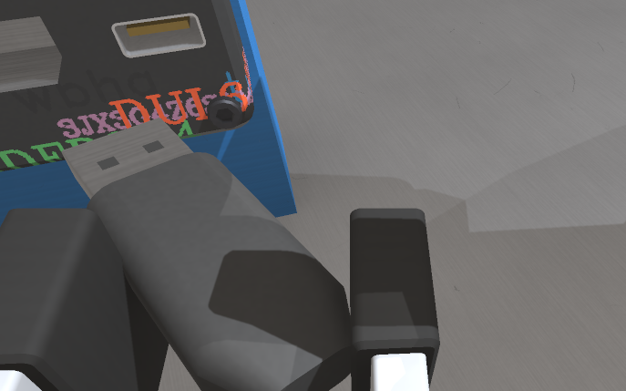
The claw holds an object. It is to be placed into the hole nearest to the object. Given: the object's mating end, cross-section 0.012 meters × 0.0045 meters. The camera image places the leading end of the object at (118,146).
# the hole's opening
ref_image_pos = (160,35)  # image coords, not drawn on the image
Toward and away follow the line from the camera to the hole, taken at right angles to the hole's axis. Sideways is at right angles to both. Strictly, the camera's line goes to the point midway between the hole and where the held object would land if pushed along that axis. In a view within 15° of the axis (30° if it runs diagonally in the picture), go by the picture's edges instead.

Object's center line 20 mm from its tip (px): (191,234)
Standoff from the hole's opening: 31.3 mm
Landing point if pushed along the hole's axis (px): (135,40)
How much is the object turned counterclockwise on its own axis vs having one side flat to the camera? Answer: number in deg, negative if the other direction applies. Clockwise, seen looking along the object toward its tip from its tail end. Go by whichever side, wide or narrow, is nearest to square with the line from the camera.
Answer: -14
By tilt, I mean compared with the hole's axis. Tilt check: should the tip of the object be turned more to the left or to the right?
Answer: right
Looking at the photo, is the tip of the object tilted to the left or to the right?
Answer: To the left.
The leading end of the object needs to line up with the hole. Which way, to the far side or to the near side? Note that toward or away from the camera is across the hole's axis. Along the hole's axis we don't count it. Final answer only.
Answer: Near side
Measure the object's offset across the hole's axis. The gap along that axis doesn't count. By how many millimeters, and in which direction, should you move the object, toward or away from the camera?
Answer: 2.0 mm toward the camera
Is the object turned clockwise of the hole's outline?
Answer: Yes.
